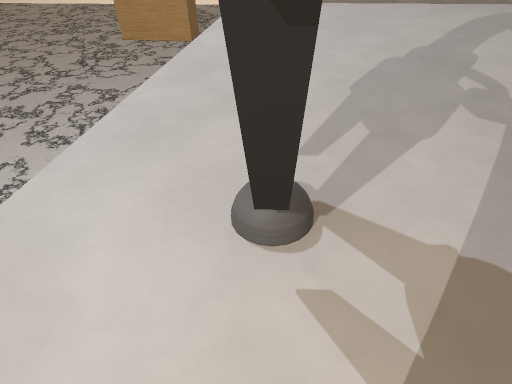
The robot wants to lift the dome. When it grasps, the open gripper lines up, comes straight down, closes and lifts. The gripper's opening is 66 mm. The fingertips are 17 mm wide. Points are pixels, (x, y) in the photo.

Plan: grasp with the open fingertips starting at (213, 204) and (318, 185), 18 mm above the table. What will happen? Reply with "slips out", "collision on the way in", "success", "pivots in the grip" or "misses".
slips out
